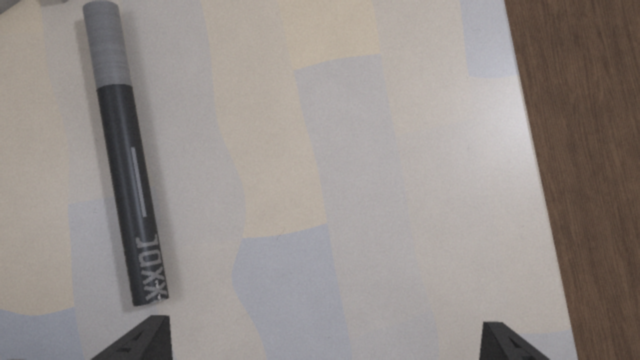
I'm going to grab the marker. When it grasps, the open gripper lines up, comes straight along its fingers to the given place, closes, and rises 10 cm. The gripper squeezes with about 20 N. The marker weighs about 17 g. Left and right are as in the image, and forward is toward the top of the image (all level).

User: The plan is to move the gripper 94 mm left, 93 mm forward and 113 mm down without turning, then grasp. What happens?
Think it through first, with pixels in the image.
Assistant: Open fingertips: [50, 84] and [204, 85]
Their height above the table: 6 mm
Way in: clear.
The fingers overlap it by 13 mm from their tips.
Width at the pads: 18 mm
Once gripped, the pads press on it head-on.
Weight: about 17 g
Center of mass: [125, 151]
The pads can hold that.
Answer: It's held firmly, and lifts cleanly.

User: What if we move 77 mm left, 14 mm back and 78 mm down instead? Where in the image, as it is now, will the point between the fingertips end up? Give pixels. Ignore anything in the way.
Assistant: [127, 333]
